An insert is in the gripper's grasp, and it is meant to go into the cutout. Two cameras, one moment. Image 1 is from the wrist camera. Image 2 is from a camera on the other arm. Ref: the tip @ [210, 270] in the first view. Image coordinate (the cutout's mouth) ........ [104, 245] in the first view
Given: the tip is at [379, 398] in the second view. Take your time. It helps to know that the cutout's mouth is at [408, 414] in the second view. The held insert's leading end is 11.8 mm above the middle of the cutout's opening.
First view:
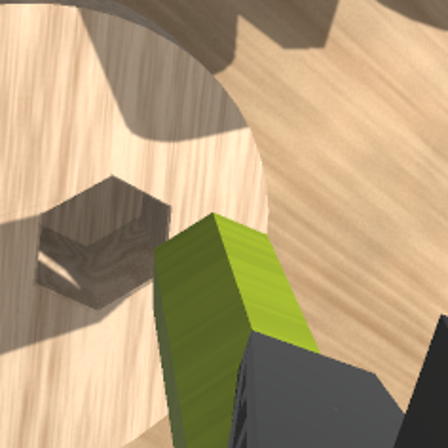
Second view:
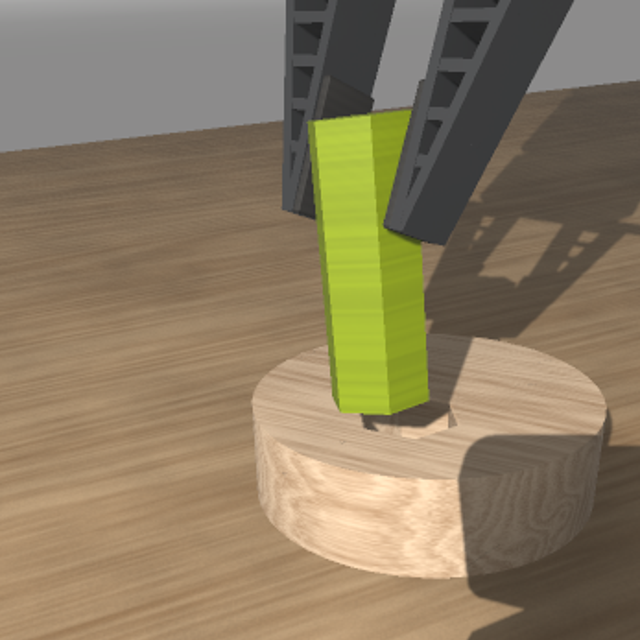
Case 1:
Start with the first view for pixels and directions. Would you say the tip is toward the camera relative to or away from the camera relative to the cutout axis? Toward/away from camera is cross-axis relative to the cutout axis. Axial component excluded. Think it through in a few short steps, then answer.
The first view: tip at [210, 270], cutout at [104, 245]
The second view: tip at [379, 398], cutout at [408, 414]
Let g be the gap along the axis, d the offset away from the first view's camera, and s the offset to the right in the first view
s ≈ 16.3 mm
In the first view it looks 10.3 mm out along the axis: 0.48 g + 0.87 d - 0.11 s = 10.3
In the second view it looks 3.6 mm out along the axis: 0.9 g - 0.01 d - 0.43 s = 3.6
Solving: g = 11.9 mm, d = 7.4 mm
Answer: Away

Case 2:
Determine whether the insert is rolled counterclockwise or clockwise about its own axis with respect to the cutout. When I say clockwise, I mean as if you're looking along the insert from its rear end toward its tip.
Counterclockwise

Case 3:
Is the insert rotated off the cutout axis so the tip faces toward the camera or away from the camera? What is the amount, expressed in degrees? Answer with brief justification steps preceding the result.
If it were straight, the insert would be seen about 34° from end-on
It's seen about 38° from end-on
Its rear end leans 38 - 34 = 4° away from the camera, so its tip points toward the camera
Answer: 4° toward

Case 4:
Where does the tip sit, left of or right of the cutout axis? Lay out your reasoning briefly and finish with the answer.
Tip at [210, 270], cutout at [104, 245]
Gap along the axis ≈ 11.8 mm
Pushed straight in, it lands at [195, 239]
Its miss has a component of 87.5 px right
Scale that way ≈ 5.37 px/mm
Offset = 87.5 / 5.37 = 16.3 mm
Answer: Right
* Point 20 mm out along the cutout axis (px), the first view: [118, 305]
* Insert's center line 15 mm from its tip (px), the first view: [227, 328]
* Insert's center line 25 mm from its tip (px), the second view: [372, 295]
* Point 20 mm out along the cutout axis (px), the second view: [410, 342]
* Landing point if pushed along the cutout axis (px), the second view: [379, 442]

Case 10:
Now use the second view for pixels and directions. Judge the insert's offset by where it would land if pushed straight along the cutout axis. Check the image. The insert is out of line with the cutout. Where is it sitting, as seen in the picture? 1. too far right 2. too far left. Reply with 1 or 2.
2

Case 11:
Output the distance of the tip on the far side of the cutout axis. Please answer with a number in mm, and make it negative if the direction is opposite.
-16.3
